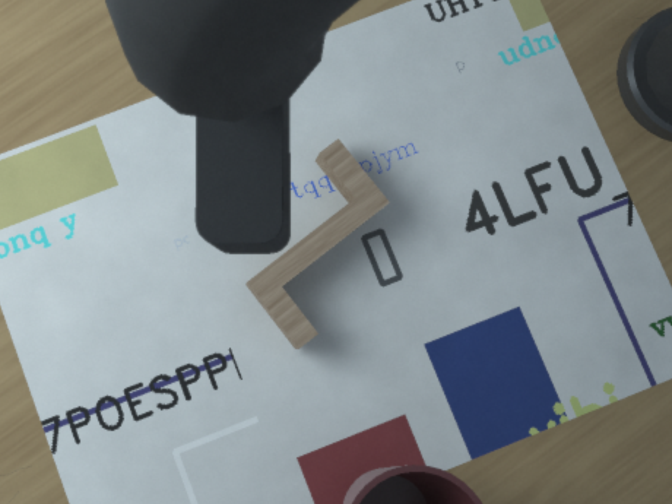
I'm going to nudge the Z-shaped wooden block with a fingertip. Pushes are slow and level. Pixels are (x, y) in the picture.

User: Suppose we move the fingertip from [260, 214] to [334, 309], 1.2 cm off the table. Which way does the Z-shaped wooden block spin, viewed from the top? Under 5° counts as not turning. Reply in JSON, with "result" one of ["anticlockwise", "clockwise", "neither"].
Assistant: {"result": "anticlockwise"}
